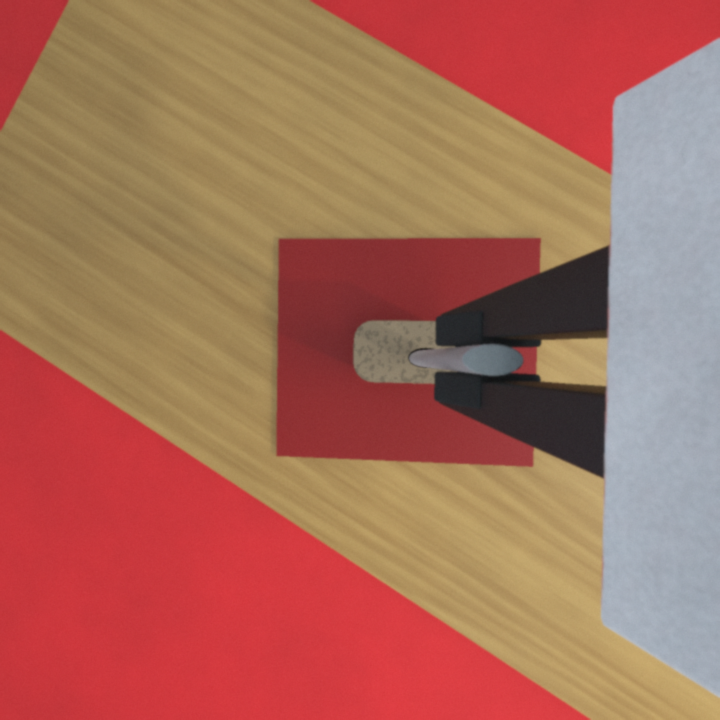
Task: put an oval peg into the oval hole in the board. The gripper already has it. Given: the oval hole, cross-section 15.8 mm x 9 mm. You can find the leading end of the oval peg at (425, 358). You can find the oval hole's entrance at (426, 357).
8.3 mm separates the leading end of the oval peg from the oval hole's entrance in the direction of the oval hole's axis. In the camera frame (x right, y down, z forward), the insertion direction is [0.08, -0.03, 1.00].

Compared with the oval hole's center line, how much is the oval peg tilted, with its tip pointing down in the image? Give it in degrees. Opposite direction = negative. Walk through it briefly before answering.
Tip at (425, 358)
50 mm back along its center line: (456, 359)
If it were straight, that would be at (437, 363)
The difference has a component of 4.4 px up in the image
At about 3.31 px/mm, that's 4.4 / 3.31 = 1.3 mm
Its tail end leans asin(1.3 / 50) = 1° that way, so its tip points down in the image
Final answer: 1
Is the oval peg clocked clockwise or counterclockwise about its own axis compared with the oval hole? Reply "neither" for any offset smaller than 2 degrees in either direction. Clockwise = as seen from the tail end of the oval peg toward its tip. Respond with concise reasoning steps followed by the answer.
Across its tip, its midline runs from (425, 366) to (425, 350)
Matched to the oval hole, that would run from (425, 366) to (425, 350)
So it's rolled about 0°
Final answer: neither
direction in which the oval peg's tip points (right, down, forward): [-0.03, -0.01, 1.00]
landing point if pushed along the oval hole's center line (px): (424, 357)
